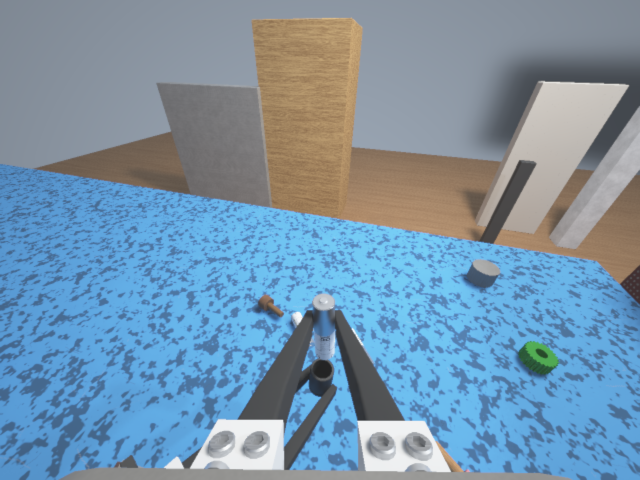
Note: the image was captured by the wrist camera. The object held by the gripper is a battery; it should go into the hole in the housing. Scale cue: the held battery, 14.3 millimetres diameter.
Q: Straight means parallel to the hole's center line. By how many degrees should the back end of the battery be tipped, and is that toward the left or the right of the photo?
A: 6.2°, toward the right.
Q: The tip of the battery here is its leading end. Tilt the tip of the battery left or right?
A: Left
